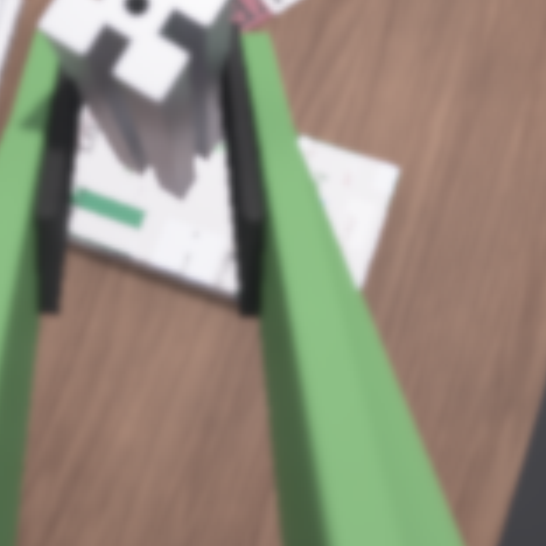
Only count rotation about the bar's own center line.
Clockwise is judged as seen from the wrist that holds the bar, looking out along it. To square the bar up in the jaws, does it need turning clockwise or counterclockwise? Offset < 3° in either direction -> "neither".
Counterclockwise
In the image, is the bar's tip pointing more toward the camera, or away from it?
Away
